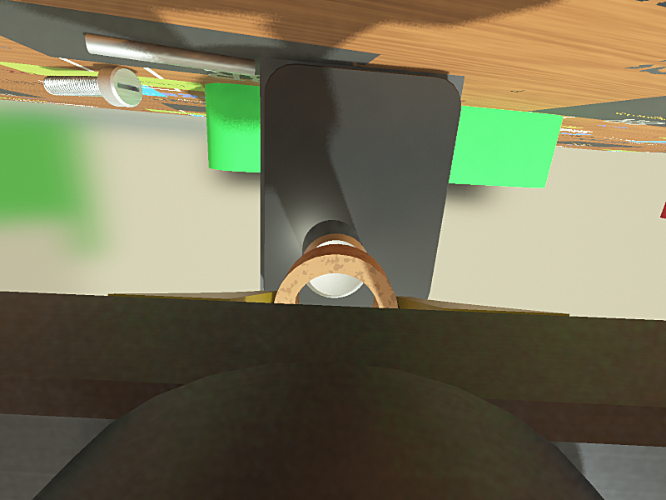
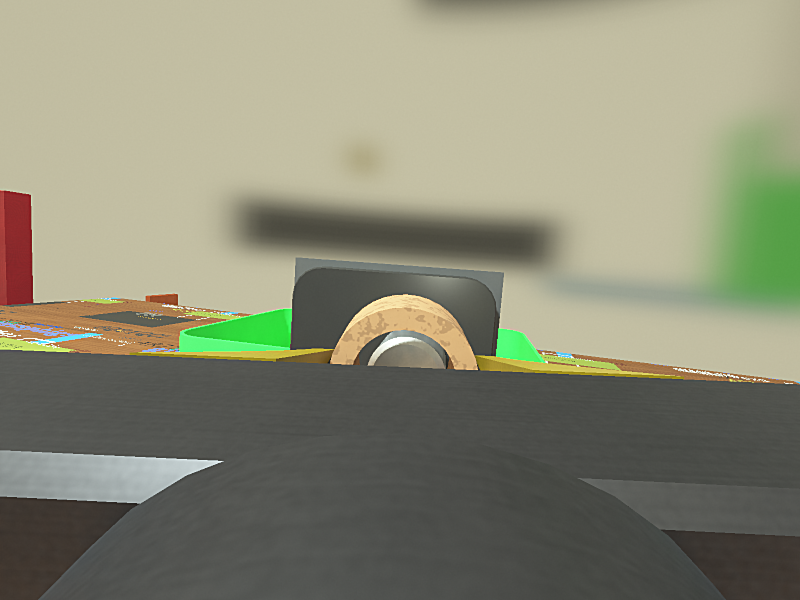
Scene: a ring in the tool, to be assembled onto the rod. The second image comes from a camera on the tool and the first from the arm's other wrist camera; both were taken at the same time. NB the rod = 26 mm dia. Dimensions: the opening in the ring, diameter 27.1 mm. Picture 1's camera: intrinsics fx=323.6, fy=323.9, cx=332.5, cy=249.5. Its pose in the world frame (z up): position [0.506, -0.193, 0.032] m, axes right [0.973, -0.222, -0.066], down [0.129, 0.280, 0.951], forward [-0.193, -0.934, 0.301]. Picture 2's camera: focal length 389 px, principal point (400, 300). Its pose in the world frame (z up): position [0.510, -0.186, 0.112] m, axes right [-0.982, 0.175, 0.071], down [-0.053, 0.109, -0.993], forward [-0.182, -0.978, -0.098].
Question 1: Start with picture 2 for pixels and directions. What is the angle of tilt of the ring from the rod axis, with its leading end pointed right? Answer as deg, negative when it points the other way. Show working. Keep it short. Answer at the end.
Leading end at (403, 357)
10 mm back along its center line: (403, 369)
If it were straight, that would be at (400, 366)
The difference has a component of 4.3 px right
At about 3.63 px/mm, that's 4.3 / 3.63 = 1.2 mm
Its back end leans asin(1.2 / 10) = 7° that way, so its leading end points left
Final answer: -7
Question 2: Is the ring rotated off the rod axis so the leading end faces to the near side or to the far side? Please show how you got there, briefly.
If it were straight, the ring would be seen about 15° from end-on
It's seen about 20° from end-on
Its back end leans 20 - 15 = 5° to the far side, so its leading end points to the near side
Final answer: Near side
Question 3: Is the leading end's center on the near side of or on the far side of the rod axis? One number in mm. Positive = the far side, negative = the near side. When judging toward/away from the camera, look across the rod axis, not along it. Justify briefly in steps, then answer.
Picture 2: leading end at (403, 357), rod at (405, 378)
Picture 1: leading end at (336, 296), rod at (335, 268)
Let g be the gap along the axis, d the offset away from picture 2's camera, and s the offset to the right in picture 2
s ≈ -2.6 mm
In picture 2 it looks -5.7 mm out along the axis: 0.3 g + 0.95 d + 0.03 s = -5.7
In picture 1 it looks 9.9 mm out along the axis: 0.37 g - 0.8 d - 0.47 s = 9.9
Solving: g = 6.3 mm, d = -7.9 mm
Final answer: -7.9
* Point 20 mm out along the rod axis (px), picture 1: (340, 291)
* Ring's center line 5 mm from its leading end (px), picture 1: (336, 301)
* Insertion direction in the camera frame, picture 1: [-0.06, -0.30, 0.95]
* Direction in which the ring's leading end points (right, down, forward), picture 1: [0.02, -0.20, 0.98]
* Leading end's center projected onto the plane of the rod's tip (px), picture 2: (405, 352)
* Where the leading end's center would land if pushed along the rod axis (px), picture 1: (335, 289)
